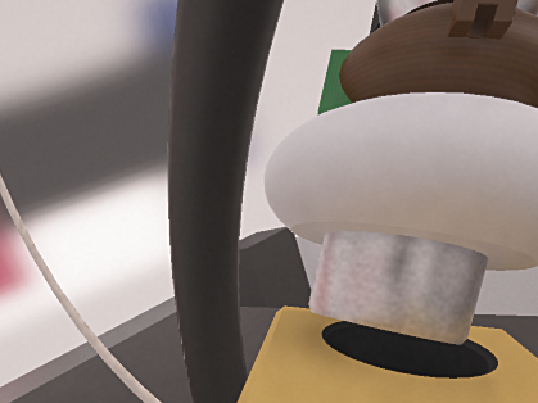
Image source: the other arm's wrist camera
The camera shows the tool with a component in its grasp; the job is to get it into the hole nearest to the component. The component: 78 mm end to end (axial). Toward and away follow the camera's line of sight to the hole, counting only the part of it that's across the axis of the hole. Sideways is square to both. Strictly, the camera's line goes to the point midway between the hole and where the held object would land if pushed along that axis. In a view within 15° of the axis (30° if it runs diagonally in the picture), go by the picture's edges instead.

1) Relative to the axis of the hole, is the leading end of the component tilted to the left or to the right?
Left
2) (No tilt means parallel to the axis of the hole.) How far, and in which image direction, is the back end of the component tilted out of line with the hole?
4° to the right
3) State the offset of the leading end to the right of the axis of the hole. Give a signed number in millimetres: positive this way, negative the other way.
-3.8
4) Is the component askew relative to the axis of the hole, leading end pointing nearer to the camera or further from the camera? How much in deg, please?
15° nearer
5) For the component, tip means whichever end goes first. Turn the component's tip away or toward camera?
away
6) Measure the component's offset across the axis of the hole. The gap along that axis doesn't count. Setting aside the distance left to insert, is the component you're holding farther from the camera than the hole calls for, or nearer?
Nearer
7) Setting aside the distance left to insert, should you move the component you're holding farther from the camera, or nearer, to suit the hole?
Farther
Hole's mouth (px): [403, 343]
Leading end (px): [380, 326]
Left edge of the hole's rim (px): [328, 330]
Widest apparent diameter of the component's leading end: 153 px
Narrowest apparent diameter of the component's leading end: 4 px
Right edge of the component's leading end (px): [460, 344]
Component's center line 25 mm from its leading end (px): [417, 178]
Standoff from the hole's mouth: 3.3 mm
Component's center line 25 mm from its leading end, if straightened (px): [405, 171]
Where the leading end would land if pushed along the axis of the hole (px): [377, 344]
